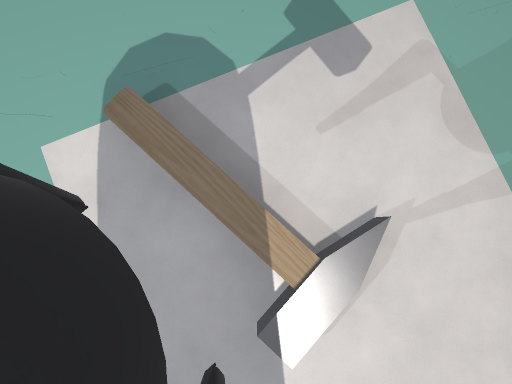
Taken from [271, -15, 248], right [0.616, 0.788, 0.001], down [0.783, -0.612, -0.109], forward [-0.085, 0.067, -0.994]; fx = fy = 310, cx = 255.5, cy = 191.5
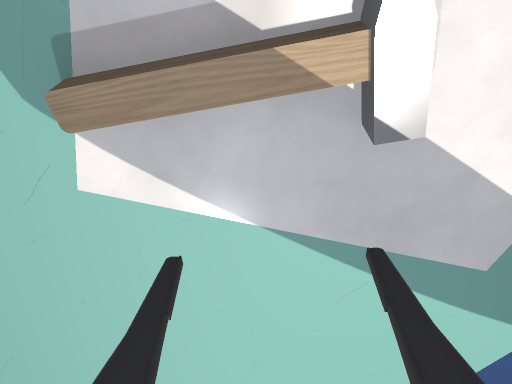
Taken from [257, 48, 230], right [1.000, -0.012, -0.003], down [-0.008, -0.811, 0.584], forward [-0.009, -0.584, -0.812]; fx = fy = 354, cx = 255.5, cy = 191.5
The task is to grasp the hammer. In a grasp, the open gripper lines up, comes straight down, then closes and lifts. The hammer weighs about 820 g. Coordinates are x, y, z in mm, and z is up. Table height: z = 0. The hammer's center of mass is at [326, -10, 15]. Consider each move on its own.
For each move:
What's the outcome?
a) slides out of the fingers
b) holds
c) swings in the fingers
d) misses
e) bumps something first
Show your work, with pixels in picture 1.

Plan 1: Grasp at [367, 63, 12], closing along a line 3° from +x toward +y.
Open fingertips: [380, 222] and [455, 304]
Their height above the table: 12 mm
Way in: a finger hits the hammer at [388, 222].
Answer: e

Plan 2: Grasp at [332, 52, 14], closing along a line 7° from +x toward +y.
Open fingertips: [337, 197] and [416, 273]
Their height above the table: 14 mm
Way in: clear.
The fingers overlap it by 18 mm from their tips.
Width at the pads: 8 mm
Once gripped, the pads press on it about 15° from head-on.
Weight: about 820 g
Center of mass: [307, 280], 61 mm horizontally from the middle of where it's gripped
That's more twist than the pads can resist.
Answer: c
